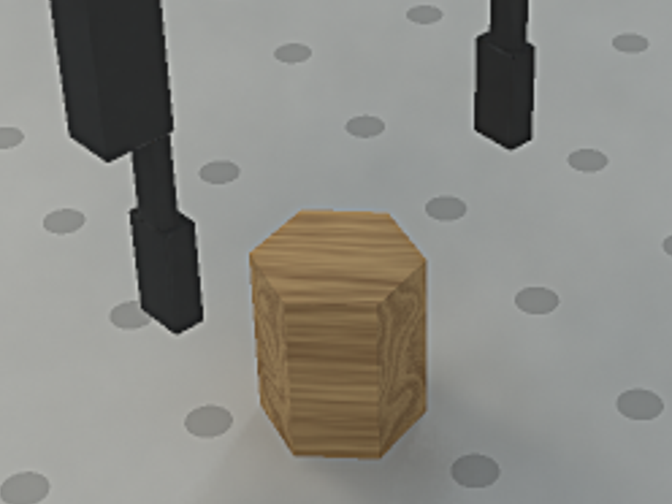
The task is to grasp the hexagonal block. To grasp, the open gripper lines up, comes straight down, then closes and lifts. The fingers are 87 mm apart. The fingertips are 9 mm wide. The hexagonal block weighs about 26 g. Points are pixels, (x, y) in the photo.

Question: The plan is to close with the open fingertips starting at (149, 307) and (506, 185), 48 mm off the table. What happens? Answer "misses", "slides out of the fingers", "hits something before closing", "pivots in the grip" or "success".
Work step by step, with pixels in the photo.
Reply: Way in: clear.
Between the pads: nothing. They close 4 mm short of it.
Answer: misses
